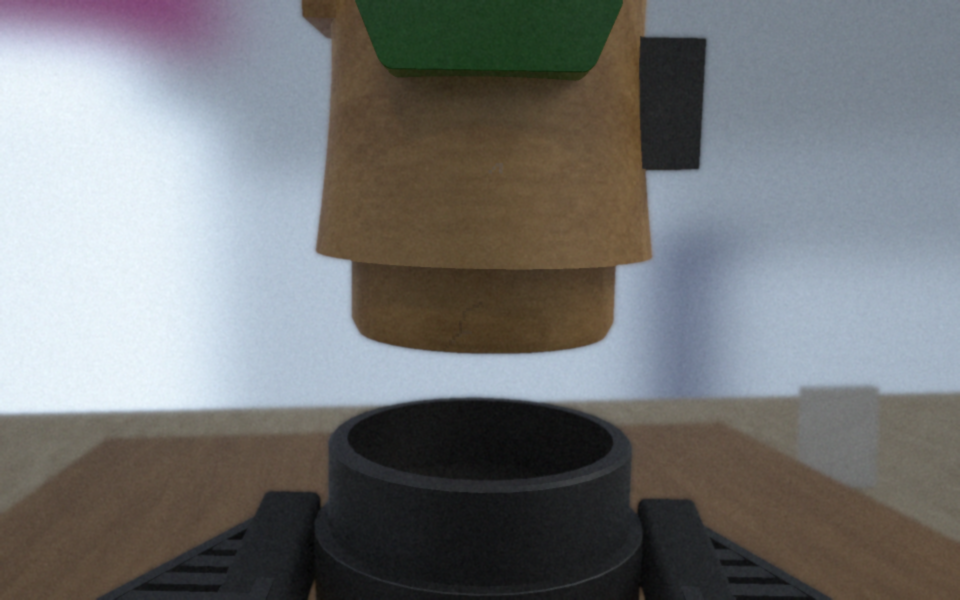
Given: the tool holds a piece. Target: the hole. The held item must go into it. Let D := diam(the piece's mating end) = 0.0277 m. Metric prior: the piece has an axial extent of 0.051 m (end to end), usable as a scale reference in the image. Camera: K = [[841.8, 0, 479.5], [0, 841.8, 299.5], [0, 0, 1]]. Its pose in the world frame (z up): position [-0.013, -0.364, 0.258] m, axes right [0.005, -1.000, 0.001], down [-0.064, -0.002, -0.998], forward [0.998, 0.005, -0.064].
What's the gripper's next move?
It's lined up and straight, so push it straight in.
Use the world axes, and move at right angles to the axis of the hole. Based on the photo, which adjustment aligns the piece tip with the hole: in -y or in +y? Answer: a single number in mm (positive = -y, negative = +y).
0.0
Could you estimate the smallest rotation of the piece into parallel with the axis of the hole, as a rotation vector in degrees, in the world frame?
[0, 0, 0]
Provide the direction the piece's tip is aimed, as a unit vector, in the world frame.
[0.08, 0.02, -1.00]
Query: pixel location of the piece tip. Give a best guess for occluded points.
(482,329)
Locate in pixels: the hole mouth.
(480,434)
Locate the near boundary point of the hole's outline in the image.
(479,480)
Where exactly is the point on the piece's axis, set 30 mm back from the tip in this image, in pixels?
(487,38)
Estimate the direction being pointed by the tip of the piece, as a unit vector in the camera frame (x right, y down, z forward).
[-0.02, 0.99, 0.14]
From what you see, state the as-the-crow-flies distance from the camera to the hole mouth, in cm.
9.3 cm
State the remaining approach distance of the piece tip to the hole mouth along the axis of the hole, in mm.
11.5 mm
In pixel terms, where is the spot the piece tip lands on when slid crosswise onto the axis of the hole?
(482,329)
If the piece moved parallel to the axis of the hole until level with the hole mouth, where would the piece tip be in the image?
(480,434)
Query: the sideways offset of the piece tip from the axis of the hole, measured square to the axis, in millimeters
0.0 mm
